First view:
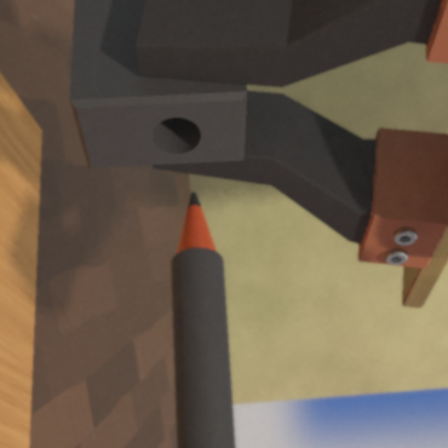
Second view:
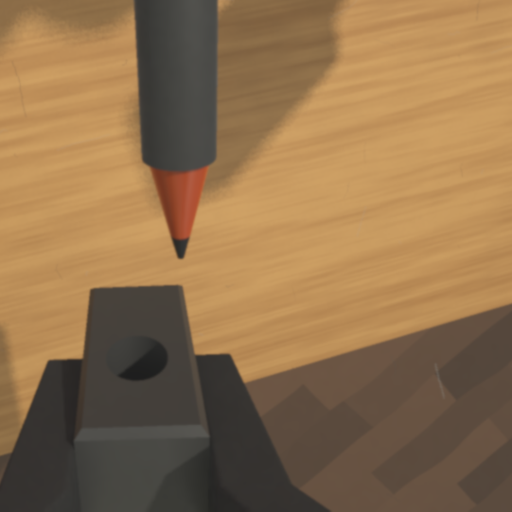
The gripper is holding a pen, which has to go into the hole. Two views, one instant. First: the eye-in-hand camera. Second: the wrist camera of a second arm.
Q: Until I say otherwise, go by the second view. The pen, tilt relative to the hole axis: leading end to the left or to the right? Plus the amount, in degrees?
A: 1° right

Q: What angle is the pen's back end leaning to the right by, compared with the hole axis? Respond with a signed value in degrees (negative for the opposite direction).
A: -1

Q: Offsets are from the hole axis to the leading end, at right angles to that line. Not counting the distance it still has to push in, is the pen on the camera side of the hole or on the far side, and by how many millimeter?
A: On the camera side, 2.8 mm.

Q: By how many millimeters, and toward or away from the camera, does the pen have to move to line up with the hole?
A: 2.8 mm away from the camera.

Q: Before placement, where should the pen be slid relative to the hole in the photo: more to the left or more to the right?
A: It should be slid more to the left.
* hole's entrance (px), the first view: (177, 136)
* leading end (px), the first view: (193, 193)
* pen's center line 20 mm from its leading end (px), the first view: (198, 291)
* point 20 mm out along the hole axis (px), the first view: (179, 220)
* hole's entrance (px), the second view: (136, 357)
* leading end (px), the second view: (180, 257)
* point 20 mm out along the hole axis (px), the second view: (131, 243)
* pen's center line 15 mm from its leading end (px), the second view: (178, 152)
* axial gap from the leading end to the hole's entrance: 19.4 mm
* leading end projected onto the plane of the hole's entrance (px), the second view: (181, 370)
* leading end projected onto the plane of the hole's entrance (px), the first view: (190, 109)
